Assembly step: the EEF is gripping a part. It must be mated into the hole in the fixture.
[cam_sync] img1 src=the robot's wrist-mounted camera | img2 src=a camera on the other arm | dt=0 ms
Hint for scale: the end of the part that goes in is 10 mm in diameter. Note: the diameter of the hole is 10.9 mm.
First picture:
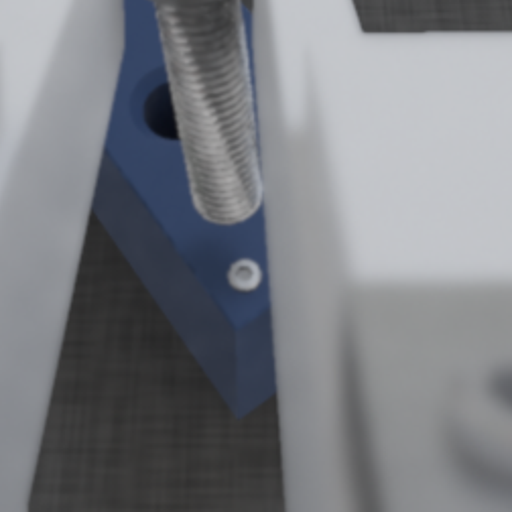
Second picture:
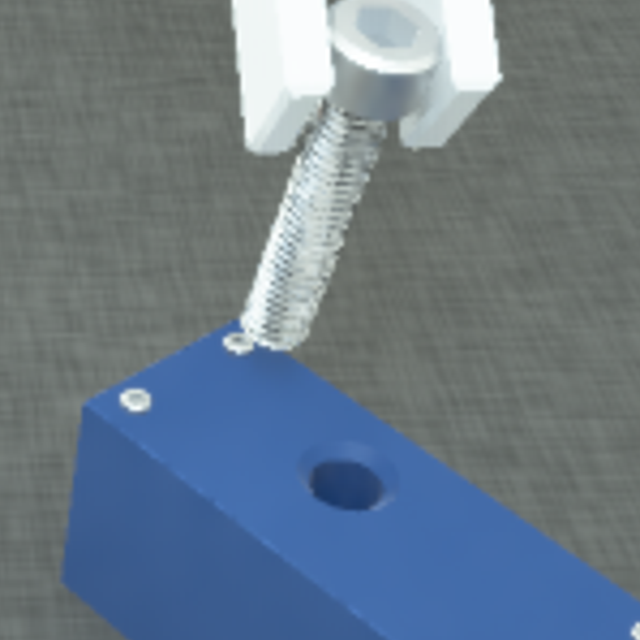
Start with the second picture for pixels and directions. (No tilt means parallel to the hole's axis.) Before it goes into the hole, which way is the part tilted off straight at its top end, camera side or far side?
Camera side
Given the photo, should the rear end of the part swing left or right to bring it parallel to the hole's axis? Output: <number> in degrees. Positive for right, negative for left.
-6.8
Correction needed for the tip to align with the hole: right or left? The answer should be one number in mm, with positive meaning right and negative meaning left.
15
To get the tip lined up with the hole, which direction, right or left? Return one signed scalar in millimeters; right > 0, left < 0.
15
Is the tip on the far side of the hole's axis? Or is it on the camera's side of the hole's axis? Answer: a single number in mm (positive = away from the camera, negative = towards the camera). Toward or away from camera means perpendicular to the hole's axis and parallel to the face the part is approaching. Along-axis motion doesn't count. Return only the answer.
17
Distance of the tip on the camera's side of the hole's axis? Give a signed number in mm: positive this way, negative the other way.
-17
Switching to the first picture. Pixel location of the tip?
(228, 195)
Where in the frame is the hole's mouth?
(176, 103)
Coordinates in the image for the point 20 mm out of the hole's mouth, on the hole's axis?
(169, 30)
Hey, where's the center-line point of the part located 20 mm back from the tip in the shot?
(213, 104)
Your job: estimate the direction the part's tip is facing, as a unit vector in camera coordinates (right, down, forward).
[0.07, 0.72, 0.69]
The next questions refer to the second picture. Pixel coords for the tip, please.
(273, 326)
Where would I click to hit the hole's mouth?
(348, 475)
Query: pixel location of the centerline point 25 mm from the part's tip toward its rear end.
(320, 201)
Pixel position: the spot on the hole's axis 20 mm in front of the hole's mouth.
(375, 367)
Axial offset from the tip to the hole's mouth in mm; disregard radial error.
10 mm
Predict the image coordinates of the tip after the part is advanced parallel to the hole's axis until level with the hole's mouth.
(262, 379)
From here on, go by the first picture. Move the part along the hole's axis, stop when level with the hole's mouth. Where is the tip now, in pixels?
(229, 228)
